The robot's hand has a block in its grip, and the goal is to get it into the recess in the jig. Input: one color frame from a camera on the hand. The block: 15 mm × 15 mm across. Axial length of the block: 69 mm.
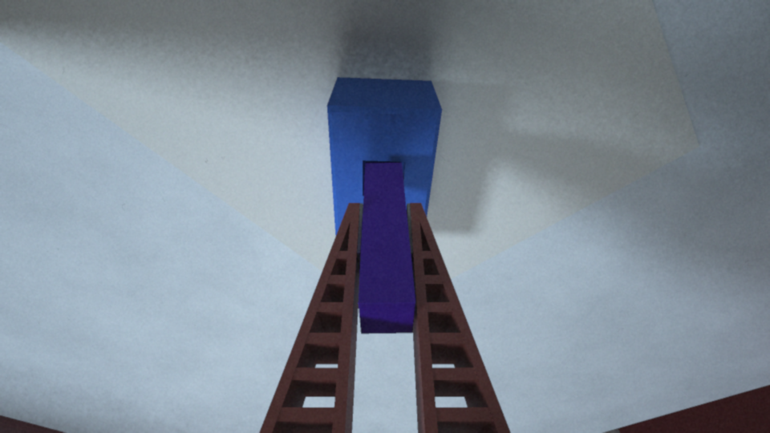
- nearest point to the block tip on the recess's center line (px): (383, 190)
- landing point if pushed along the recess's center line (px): (383, 167)
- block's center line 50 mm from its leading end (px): (385, 267)
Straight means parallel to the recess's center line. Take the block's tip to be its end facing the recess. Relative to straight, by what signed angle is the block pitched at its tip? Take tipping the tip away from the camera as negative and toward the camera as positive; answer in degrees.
+3°
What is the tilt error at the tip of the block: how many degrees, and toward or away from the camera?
3° toward the camera
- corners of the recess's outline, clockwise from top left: (362, 160), (405, 161), (402, 197), (362, 196)
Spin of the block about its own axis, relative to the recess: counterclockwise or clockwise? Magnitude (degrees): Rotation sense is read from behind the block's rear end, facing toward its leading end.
counterclockwise, 2 deg
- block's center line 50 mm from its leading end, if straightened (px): (383, 261)
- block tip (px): (383, 177)
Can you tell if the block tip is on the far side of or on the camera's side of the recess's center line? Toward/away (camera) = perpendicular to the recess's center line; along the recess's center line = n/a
camera's side
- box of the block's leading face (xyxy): [365, 162, 401, 192]
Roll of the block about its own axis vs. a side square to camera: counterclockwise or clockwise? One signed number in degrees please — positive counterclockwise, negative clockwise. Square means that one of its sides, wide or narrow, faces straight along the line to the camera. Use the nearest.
-1
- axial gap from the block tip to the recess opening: 0.88 cm
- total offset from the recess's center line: 0.62 cm
